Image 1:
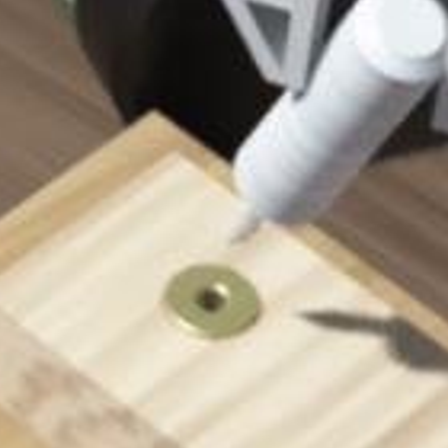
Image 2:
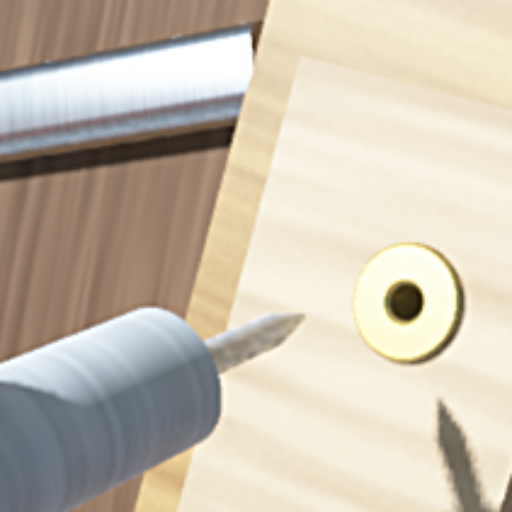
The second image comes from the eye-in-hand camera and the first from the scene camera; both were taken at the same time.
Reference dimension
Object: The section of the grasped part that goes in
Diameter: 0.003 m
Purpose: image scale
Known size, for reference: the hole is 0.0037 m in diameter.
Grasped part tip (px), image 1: (228, 245)
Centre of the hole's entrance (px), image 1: (212, 297)
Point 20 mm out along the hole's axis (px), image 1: (230, 181)
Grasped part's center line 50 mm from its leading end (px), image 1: (385, 55)
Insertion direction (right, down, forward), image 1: [-0.08, 0.69, 0.72]
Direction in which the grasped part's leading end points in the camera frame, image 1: [-0.30, 0.41, 0.86]
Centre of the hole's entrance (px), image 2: (404, 302)
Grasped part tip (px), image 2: (304, 315)
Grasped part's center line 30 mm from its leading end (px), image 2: (59, 427)
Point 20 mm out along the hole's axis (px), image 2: (301, 284)
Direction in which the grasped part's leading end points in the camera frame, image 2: [0.54, -0.36, 0.76]
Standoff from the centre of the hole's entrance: 1.4 cm
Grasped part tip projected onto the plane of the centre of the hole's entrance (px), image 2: (372, 325)
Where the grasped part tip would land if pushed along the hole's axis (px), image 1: (216, 323)
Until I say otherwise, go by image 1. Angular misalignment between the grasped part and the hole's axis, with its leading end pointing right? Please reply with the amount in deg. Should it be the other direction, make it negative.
-16
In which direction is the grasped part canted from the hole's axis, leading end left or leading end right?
Left
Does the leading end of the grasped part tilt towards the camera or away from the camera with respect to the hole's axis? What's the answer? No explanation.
Away
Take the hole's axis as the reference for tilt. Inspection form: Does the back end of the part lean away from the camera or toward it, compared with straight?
The back end leans 15° toward the camera.
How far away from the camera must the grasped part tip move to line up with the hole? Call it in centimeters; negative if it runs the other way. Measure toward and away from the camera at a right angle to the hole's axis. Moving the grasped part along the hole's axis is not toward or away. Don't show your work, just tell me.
0.4
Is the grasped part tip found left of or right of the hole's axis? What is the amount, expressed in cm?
Right, 0.1 cm
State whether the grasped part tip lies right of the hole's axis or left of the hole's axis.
Right
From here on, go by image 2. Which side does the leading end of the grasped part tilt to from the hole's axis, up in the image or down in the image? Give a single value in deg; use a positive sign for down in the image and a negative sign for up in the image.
-21
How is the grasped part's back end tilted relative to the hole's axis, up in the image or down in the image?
Down
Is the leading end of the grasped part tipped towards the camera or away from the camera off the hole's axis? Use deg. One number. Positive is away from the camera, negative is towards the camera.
-7
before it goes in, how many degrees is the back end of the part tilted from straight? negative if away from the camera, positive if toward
-7°
